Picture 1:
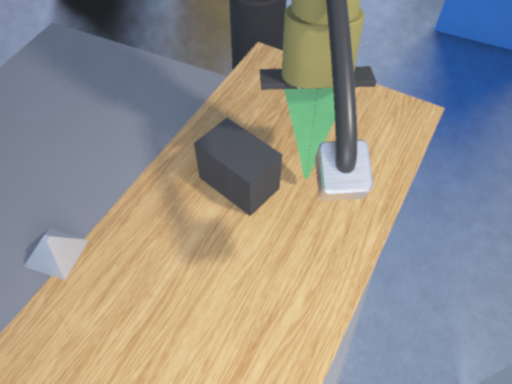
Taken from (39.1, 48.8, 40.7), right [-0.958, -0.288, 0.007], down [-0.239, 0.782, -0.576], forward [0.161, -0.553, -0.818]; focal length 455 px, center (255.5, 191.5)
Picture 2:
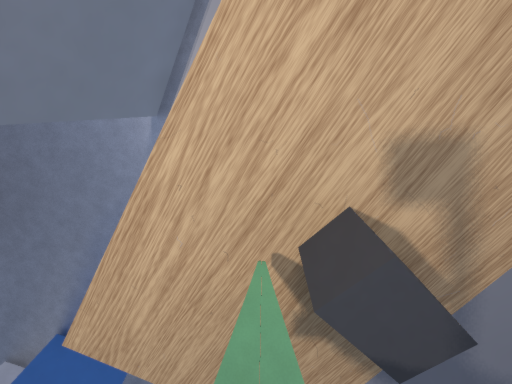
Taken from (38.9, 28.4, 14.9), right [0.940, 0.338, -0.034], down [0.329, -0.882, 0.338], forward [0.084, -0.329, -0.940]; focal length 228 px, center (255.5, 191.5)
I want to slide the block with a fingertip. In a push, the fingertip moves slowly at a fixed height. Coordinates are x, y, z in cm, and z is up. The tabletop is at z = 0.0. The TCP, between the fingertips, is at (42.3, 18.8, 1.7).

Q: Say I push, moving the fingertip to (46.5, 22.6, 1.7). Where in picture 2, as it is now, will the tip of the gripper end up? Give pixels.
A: (341, 240)

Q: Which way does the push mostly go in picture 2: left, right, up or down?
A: right

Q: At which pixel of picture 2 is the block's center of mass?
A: (372, 287)

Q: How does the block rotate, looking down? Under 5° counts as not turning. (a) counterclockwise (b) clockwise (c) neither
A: b
